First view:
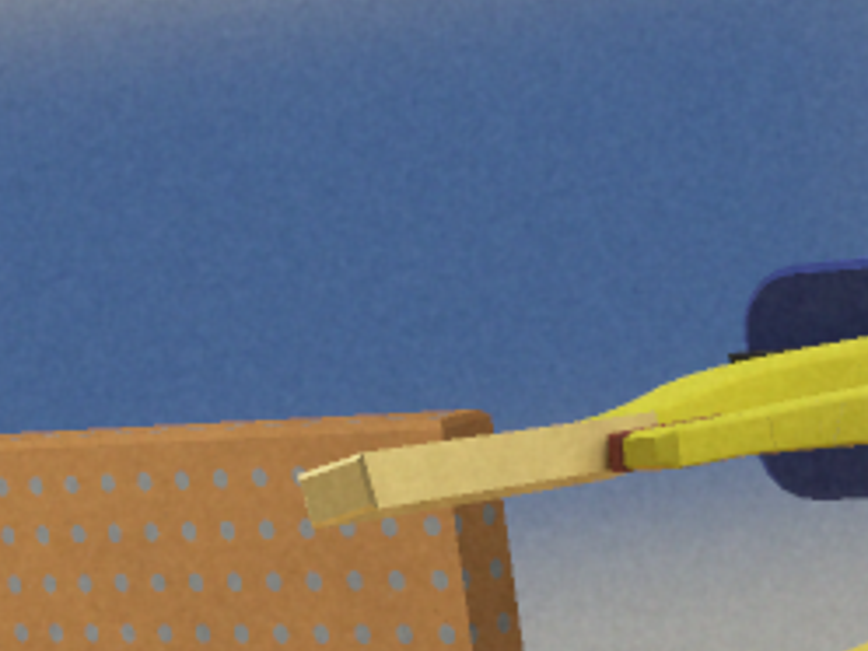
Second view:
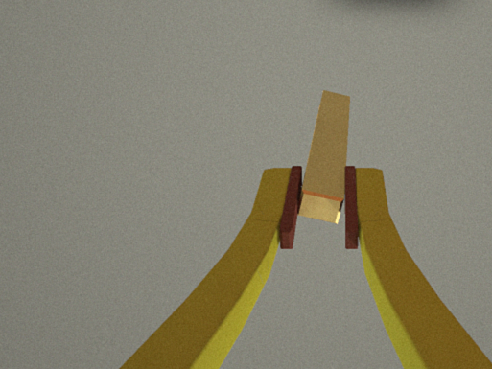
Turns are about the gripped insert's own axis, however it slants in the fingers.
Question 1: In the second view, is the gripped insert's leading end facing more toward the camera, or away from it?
away
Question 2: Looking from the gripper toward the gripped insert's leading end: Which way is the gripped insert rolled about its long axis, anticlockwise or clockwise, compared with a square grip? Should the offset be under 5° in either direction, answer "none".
clockwise
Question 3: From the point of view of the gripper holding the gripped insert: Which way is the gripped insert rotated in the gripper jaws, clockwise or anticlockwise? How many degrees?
clockwise, 14°
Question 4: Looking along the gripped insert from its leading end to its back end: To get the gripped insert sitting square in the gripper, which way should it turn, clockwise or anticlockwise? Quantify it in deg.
clockwise, 14°
